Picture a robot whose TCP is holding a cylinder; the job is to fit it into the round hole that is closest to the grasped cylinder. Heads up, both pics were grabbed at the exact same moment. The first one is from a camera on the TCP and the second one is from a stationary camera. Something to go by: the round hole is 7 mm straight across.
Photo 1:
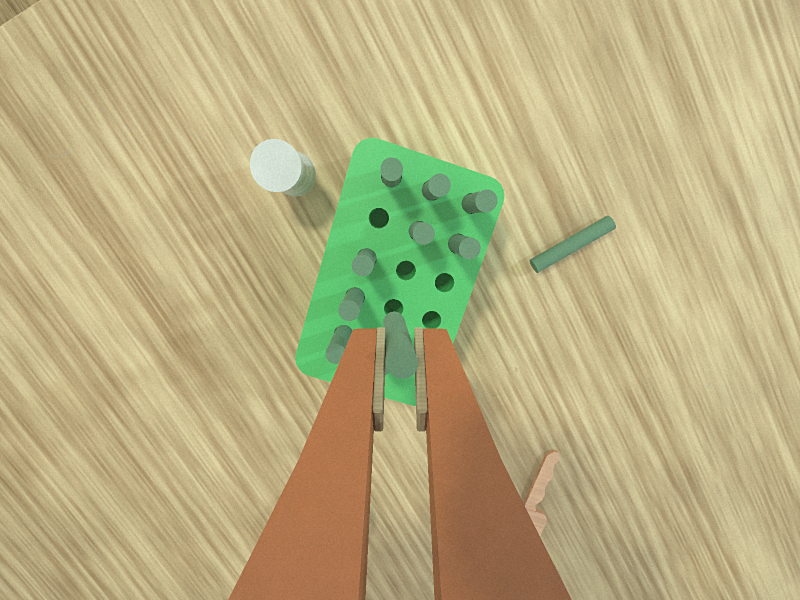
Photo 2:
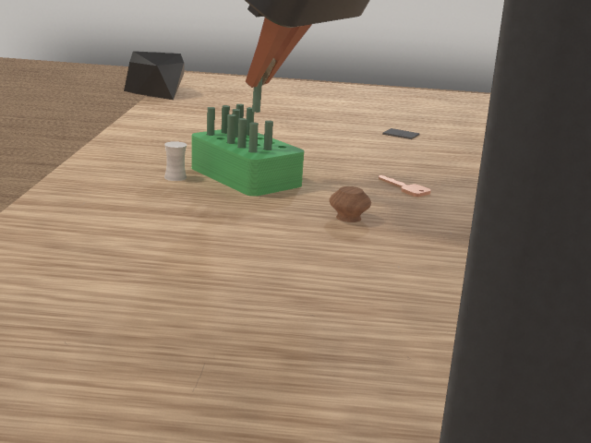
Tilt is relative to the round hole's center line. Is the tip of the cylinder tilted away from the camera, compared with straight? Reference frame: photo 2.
No
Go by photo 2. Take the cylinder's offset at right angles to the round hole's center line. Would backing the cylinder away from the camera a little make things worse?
Yes
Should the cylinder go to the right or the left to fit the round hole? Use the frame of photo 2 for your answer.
It should go to the right.
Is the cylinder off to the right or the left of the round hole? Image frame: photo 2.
It's off to the left.
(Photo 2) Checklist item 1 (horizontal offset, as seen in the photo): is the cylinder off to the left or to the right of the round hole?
Left
